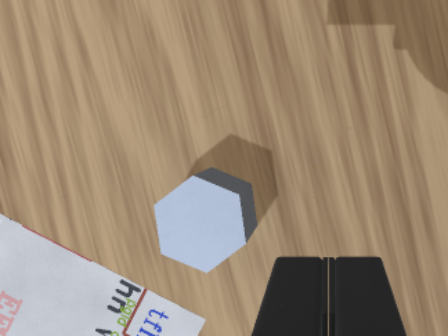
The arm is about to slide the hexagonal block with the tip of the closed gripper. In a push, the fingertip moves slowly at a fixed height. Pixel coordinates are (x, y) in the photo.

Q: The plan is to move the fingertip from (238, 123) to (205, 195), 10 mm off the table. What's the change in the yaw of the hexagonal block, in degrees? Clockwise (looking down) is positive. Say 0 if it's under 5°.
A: -29

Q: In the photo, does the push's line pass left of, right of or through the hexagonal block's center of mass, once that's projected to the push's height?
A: Left of it

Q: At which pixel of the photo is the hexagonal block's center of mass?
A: (209, 216)

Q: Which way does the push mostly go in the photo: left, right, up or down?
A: down
